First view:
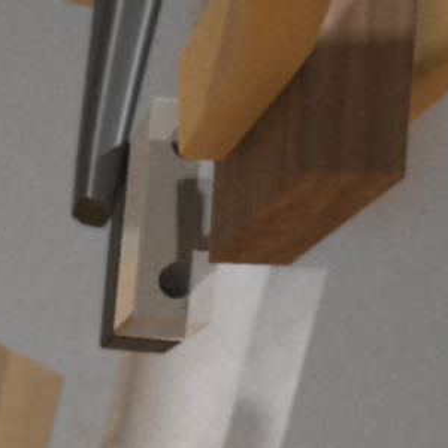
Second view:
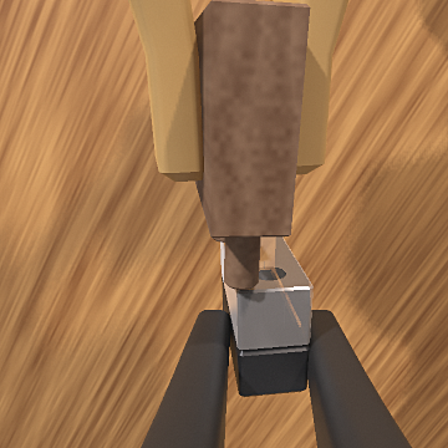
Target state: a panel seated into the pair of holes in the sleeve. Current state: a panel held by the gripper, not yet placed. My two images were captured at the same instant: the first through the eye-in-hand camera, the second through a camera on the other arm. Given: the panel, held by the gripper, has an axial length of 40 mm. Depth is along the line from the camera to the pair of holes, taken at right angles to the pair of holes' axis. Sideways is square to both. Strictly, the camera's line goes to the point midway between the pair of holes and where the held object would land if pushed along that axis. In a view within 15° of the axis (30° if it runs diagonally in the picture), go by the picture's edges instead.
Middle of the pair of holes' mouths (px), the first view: (183, 210)
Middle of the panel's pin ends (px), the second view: (231, 258)

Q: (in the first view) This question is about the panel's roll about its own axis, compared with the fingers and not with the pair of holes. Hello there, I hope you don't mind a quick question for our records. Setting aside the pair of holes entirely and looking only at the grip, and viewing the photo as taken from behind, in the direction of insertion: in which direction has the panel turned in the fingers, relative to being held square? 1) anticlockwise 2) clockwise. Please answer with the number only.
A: 2

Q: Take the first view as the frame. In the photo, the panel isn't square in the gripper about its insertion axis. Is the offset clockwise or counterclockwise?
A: Clockwise
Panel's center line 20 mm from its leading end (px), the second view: (234, 151)
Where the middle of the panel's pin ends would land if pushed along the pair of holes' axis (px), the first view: (224, 176)
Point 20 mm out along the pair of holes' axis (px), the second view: (259, 151)
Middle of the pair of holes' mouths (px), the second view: (259, 251)
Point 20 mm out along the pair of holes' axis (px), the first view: (235, 151)
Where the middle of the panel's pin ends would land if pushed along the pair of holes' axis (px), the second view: (232, 264)
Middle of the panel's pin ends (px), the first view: (227, 173)

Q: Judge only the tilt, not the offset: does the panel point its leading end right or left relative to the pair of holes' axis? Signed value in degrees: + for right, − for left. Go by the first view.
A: 2.3

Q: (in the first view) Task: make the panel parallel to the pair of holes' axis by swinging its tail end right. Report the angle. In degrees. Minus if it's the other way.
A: 2.3
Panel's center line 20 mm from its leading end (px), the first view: (282, 104)

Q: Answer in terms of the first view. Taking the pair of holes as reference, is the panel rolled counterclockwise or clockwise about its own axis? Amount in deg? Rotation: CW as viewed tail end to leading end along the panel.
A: 1.8° counterclockwise

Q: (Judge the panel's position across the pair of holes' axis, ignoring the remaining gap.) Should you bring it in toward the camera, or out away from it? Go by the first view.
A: In toward the camera

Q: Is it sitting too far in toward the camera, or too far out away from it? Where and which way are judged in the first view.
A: Too far out away from it

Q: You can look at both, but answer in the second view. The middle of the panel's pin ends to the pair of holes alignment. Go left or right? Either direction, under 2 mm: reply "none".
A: Right

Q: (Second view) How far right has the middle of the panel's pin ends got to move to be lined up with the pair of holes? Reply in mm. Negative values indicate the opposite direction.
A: 6

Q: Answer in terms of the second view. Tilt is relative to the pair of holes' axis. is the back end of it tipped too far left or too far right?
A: right
